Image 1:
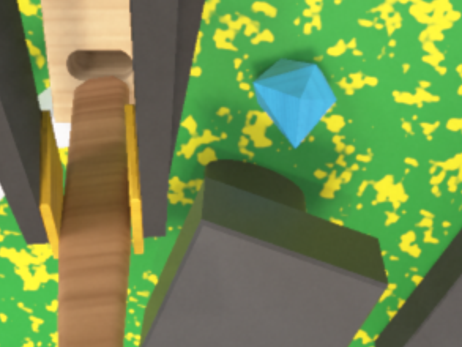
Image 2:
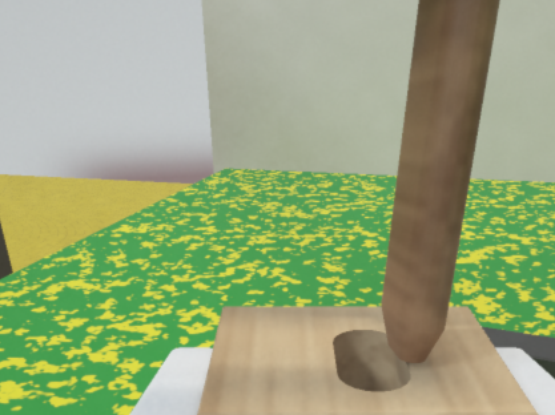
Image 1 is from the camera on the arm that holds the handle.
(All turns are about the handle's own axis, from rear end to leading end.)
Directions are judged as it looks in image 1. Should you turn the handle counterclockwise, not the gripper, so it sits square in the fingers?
no
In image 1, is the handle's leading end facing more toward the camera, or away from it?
away
